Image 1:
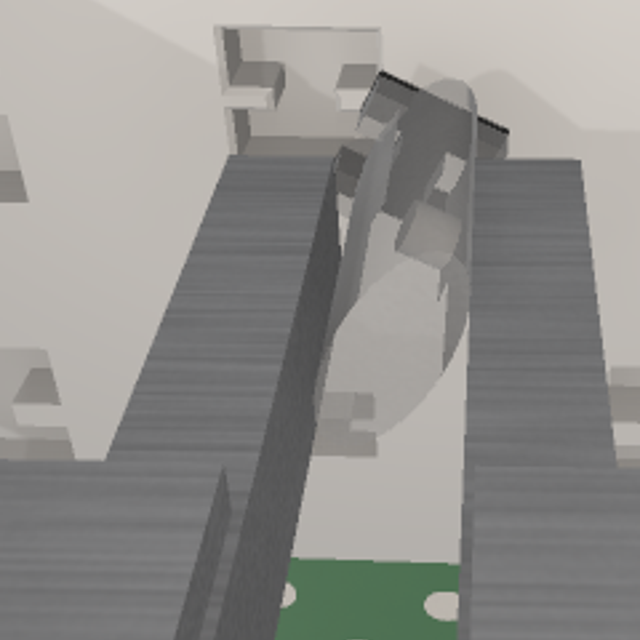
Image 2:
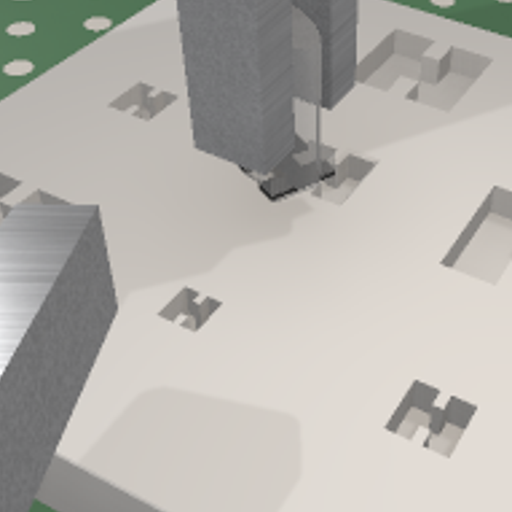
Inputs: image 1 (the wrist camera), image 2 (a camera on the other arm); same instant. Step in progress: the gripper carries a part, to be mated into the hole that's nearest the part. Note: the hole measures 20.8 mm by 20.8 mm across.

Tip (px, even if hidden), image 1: (417, 134)
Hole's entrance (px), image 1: (303, 102)
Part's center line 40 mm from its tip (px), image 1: (394, 311)
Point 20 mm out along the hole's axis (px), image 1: (276, 176)
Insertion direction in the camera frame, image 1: [0.04, -0.55, 0.83]
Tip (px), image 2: (284, 186)
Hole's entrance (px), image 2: (324, 168)
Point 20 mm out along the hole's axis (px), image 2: (325, 105)
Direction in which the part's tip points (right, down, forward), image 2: [-0.05, 0.70, 0.71]
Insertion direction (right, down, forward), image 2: [-0.06, 0.72, 0.69]
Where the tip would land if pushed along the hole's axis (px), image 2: (285, 198)
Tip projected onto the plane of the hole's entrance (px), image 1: (420, 120)
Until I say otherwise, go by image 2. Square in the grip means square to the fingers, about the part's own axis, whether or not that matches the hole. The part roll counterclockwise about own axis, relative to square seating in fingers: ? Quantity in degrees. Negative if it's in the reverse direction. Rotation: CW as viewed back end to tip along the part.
-27
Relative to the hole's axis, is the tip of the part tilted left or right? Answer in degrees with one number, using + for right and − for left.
1
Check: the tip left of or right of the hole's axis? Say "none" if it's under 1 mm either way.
Left
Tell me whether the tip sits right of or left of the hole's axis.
Left
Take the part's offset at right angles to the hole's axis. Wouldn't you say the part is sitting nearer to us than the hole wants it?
Yes
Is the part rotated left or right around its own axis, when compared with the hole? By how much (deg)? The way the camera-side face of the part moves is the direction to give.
Left, 27°
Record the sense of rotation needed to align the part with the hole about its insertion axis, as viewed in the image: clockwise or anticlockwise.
anticlockwise
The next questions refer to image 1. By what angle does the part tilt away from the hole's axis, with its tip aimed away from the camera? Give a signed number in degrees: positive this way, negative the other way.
1
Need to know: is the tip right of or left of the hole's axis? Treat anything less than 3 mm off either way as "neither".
Right
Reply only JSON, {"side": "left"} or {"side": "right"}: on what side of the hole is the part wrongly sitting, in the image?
{"side": "right"}
